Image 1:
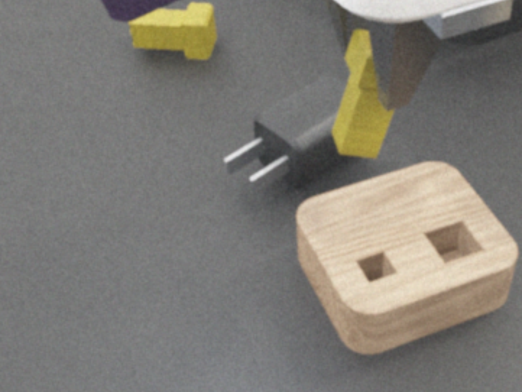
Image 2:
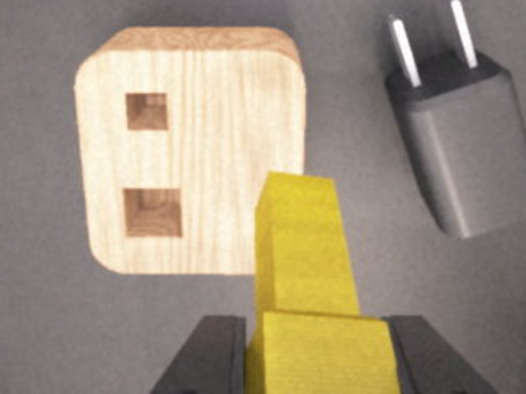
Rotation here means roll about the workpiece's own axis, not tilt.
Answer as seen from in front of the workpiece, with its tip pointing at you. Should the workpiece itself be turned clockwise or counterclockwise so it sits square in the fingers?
clockwise
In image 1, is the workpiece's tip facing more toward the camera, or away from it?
away
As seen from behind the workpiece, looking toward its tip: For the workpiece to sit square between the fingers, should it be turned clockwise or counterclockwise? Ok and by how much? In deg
14° counterclockwise
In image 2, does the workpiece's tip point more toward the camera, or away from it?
away
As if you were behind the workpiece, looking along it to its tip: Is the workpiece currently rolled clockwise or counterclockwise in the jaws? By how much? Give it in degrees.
14° clockwise
